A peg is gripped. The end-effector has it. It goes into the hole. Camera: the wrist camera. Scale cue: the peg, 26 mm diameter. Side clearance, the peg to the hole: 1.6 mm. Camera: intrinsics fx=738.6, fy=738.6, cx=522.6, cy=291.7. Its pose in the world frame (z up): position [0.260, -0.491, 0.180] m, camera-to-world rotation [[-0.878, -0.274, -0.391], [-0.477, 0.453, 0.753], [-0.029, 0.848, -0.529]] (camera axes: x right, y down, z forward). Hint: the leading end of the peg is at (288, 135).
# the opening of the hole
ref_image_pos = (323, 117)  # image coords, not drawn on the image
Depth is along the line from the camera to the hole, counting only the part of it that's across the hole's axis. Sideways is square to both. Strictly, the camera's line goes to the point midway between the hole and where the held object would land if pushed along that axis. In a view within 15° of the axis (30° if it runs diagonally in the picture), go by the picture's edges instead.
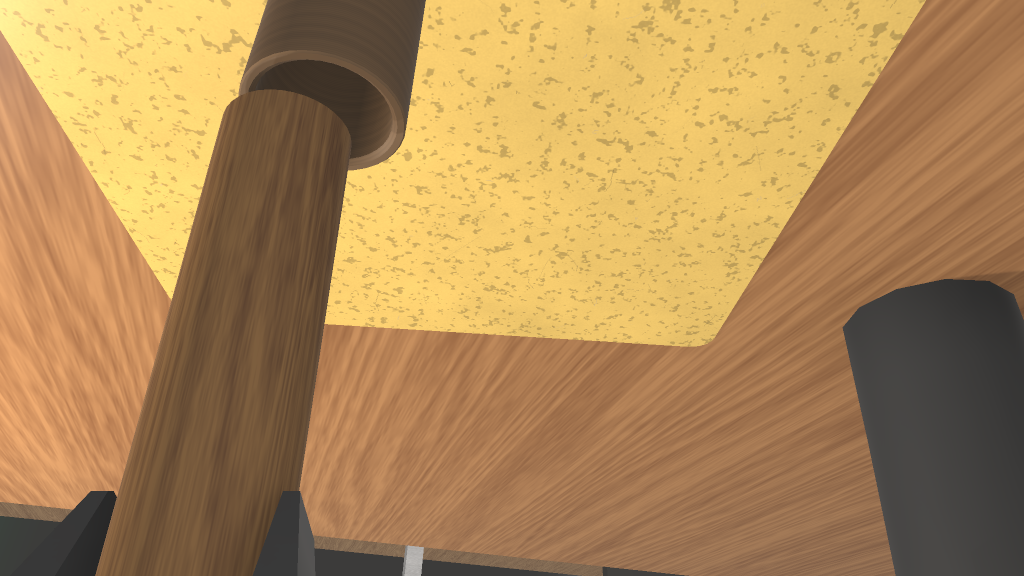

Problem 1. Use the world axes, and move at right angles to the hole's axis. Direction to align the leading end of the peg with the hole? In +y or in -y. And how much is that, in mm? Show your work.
Move right ≈ 6.0 mm, along [-1.00, -0.09, 0.00]
Move away from the camera ≈ -0.6 mm, along [-0.09, 1.00, 0.00]
y: 6.0 × -0.09 + -0.6 × 1.0 = -1.1 mm
Answer: 1.1 mm -y
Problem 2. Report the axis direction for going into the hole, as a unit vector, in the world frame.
[0.00, 0.00, -1.00]
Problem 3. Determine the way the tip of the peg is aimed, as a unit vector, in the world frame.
[0.04, 0.00, -1.00]
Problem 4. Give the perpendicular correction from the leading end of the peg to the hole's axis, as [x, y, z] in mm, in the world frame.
[-5.9, -1.2, 0.0]
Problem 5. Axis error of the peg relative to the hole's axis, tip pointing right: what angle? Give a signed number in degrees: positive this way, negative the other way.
-2
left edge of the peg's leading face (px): (222, 118)
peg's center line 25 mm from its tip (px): (267, 233)
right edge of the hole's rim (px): (389, 137)
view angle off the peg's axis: 50 deg
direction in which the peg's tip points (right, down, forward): [0.00, -0.86, 0.51]
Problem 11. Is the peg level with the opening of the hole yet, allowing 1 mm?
no
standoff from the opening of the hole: 7.3 mm
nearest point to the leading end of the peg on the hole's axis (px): (317, 142)
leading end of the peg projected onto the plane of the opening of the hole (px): (294, 110)
